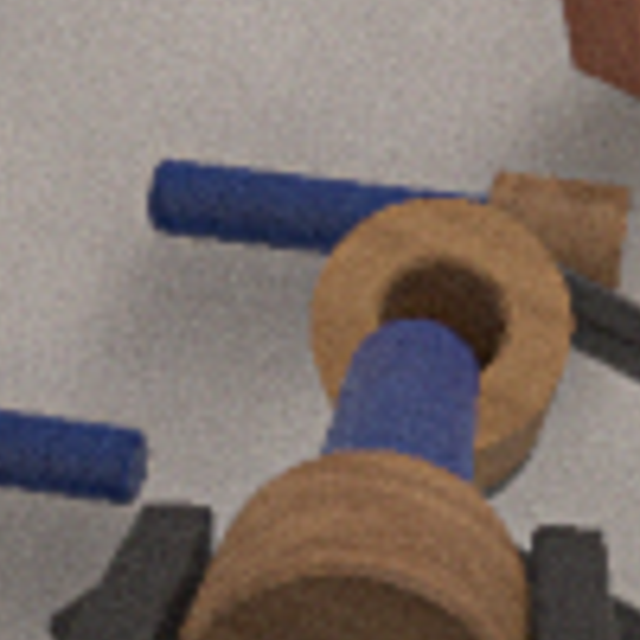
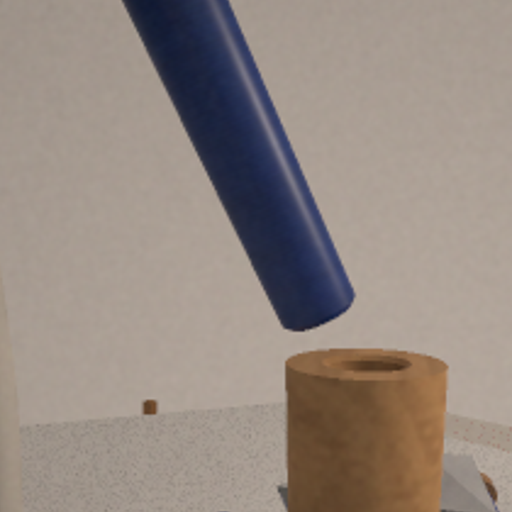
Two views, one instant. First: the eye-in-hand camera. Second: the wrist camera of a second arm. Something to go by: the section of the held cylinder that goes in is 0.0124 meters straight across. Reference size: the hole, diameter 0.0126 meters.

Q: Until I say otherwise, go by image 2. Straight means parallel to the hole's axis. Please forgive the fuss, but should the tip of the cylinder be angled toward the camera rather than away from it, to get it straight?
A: Yes
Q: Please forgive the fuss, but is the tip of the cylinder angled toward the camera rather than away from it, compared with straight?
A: No
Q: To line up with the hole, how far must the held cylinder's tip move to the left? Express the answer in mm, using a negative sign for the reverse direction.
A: -7.3
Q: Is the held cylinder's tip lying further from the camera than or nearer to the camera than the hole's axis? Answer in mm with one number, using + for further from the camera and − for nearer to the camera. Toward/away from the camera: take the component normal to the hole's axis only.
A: -0.3
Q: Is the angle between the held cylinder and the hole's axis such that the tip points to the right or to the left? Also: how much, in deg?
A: Right, 24.3 degrees
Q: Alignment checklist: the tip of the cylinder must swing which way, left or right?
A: left
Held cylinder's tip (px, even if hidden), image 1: (413, 380)
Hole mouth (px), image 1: (440, 324)
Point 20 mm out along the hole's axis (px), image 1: (440, 278)
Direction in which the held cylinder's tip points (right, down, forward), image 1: [0.00, -0.27, 0.96]
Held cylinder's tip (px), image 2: (321, 316)
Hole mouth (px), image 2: (367, 362)
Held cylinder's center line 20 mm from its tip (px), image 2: (262, 189)
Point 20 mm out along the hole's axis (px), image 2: (370, 231)
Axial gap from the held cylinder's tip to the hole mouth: 7.2 mm
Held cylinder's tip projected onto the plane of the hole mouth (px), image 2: (321, 362)
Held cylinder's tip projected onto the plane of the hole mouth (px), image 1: (414, 393)
